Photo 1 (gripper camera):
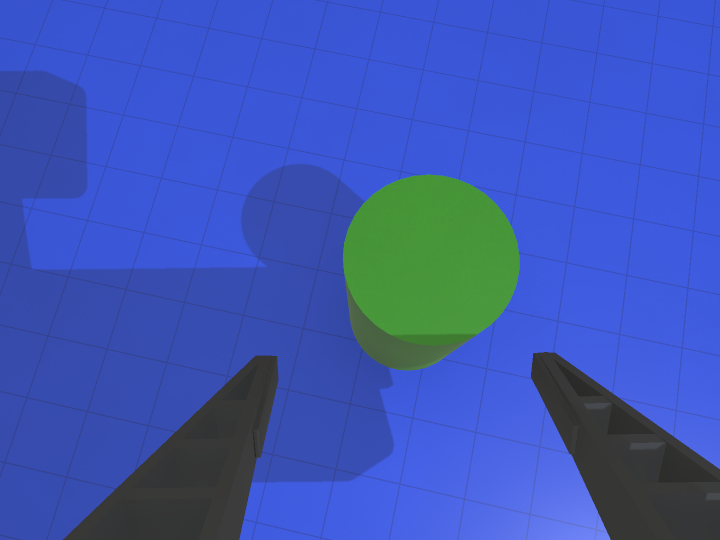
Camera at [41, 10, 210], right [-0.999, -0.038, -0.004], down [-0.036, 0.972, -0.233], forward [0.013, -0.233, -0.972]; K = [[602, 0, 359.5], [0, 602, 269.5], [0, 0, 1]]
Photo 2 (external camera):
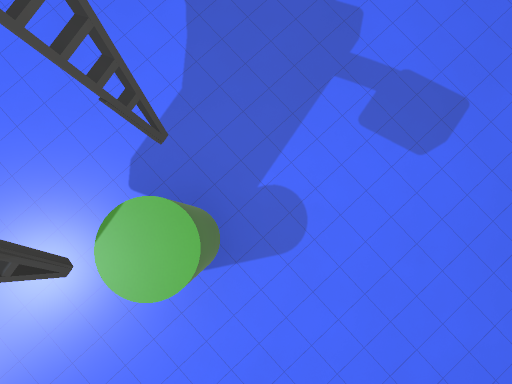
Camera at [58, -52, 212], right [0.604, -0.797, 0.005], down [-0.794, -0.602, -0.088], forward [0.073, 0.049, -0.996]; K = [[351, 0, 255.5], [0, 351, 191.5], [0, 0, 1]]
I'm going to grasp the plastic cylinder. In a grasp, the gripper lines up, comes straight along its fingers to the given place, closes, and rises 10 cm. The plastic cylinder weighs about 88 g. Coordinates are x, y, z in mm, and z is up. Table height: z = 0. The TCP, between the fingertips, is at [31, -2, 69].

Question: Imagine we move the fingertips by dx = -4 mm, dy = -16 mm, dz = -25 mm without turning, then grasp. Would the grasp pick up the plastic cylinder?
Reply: Yes

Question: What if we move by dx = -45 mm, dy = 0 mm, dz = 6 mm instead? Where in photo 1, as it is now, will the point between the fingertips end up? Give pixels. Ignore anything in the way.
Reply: [608, 371]

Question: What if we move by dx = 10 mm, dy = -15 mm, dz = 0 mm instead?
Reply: [364, 299]

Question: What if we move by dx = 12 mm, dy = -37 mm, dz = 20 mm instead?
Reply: [360, 182]

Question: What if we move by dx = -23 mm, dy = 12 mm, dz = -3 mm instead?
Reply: [499, 421]

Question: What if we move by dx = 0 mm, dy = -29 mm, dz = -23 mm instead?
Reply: [401, 269]

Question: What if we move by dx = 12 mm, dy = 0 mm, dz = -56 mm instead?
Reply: [354, 377]

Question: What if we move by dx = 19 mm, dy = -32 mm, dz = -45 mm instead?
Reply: [336, 272]
